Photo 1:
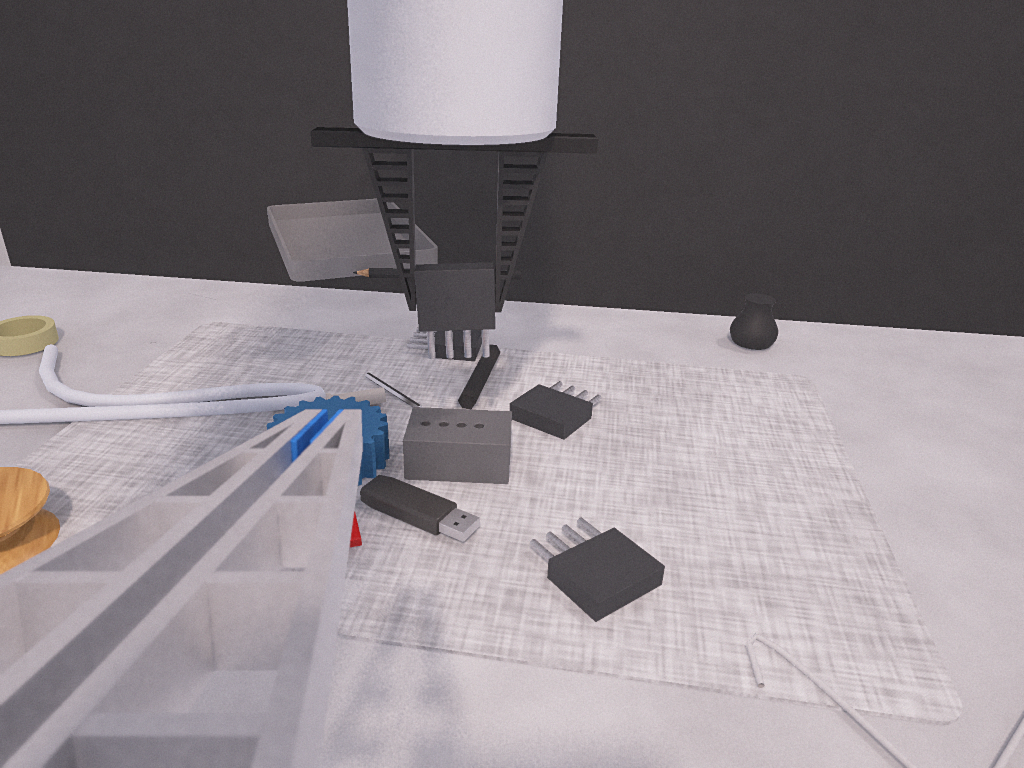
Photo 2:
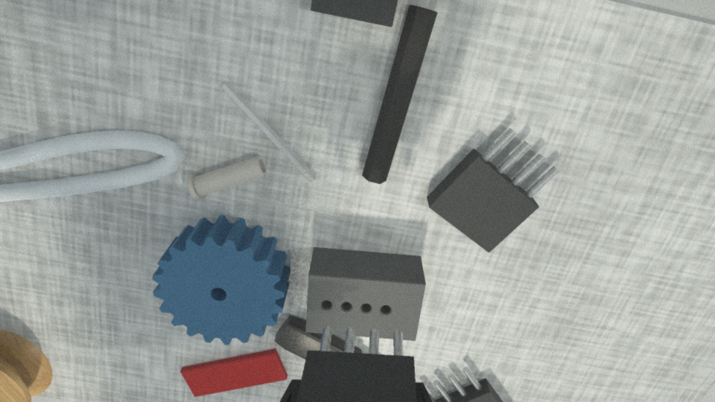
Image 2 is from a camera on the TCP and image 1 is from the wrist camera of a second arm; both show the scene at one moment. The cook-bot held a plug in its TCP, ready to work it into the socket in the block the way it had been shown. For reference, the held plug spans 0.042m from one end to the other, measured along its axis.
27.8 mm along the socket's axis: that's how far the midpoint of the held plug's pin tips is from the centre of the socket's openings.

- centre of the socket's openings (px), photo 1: [452, 424]
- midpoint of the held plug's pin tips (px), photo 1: [459, 356]
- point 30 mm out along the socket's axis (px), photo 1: [452, 363]
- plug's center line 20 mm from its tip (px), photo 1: [456, 314]
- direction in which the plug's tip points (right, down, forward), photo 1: [0.02, 0.88, 0.47]
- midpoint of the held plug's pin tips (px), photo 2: [362, 331]
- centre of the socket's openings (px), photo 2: [356, 307]
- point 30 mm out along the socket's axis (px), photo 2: [354, 362]
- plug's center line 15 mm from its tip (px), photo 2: [360, 364]
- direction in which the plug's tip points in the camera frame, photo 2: [0.06, -0.44, 0.90]
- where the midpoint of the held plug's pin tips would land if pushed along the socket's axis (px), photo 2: [363, 283]
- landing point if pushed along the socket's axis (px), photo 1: [459, 410]
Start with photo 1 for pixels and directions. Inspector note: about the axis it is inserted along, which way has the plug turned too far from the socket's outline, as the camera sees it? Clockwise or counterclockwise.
counterclockwise
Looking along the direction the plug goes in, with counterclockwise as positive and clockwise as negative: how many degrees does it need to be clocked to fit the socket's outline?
-4°
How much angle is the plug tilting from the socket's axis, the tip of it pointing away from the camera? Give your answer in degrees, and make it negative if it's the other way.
0
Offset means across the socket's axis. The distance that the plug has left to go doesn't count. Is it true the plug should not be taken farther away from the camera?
Yes
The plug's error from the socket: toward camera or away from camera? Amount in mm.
Away from camera, 12 mm.
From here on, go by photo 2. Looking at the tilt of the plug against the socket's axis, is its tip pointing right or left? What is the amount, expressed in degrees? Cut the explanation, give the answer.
3 deg right
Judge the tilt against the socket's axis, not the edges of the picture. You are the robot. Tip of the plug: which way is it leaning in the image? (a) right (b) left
a
